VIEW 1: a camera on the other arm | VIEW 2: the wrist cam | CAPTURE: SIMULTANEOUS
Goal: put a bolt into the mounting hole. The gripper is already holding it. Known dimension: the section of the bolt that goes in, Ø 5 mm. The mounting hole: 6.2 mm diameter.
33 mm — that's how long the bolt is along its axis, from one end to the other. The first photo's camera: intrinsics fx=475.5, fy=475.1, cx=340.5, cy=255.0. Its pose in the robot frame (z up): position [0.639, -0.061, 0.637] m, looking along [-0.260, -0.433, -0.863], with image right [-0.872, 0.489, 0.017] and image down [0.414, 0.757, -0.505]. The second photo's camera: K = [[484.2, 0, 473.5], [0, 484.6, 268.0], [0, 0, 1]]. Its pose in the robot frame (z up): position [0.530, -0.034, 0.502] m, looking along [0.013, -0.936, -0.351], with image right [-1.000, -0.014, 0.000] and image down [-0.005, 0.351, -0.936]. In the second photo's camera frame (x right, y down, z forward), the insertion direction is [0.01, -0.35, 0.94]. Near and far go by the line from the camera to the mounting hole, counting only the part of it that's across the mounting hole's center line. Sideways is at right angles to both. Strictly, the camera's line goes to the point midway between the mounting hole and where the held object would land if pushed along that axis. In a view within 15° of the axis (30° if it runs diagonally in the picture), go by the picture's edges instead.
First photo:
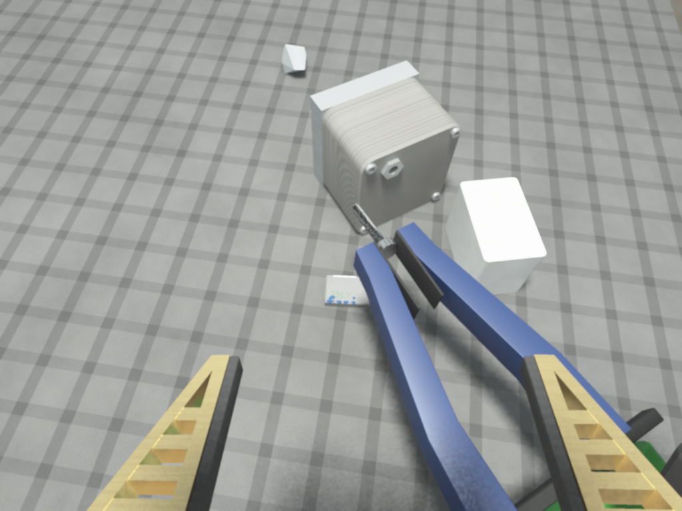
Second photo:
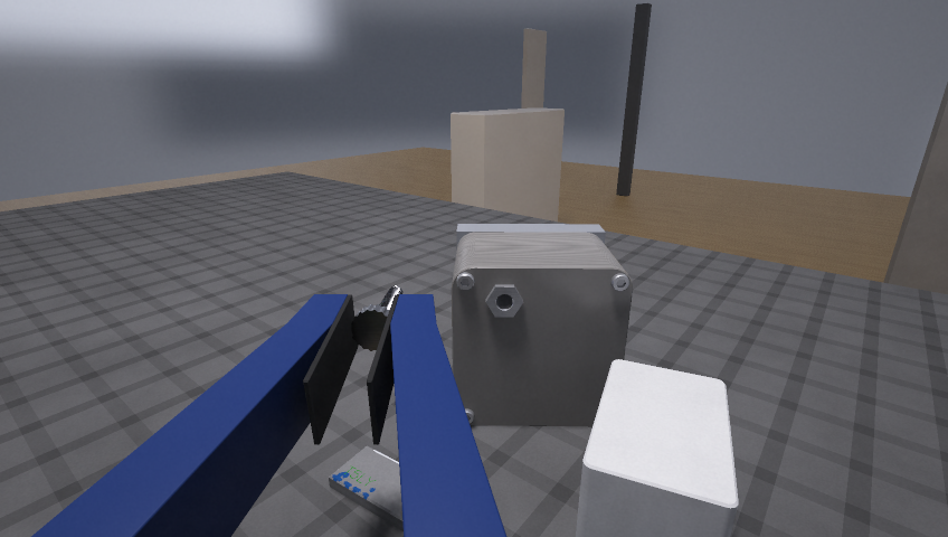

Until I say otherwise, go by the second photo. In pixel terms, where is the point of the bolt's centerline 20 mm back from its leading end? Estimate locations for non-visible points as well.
[383, 313]
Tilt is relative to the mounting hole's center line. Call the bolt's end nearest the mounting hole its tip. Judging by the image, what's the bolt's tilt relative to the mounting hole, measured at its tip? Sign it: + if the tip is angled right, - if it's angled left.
2°
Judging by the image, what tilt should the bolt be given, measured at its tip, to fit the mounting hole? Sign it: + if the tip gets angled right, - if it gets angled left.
-2°
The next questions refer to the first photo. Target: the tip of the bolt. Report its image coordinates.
[355, 206]
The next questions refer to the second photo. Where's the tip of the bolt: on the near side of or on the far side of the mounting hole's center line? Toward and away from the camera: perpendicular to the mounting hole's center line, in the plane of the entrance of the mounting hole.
Near side
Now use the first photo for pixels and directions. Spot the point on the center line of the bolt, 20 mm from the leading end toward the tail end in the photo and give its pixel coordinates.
[374, 233]
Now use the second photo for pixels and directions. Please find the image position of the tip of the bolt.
[396, 292]
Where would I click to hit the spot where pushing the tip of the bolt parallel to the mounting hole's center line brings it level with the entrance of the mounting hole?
[404, 272]
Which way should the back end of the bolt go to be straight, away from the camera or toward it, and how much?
Away from the camera, 5 degrees.
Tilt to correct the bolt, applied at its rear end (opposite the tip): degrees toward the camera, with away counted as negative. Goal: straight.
-5°
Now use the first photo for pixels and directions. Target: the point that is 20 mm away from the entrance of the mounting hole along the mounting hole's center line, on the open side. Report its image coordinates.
[412, 194]
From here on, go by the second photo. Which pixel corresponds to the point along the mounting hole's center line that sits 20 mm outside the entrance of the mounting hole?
[507, 326]
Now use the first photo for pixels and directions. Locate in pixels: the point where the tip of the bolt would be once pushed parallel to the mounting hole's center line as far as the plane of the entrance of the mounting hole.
[337, 181]
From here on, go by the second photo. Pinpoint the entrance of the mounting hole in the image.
[504, 302]
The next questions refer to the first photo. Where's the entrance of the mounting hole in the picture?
[393, 170]
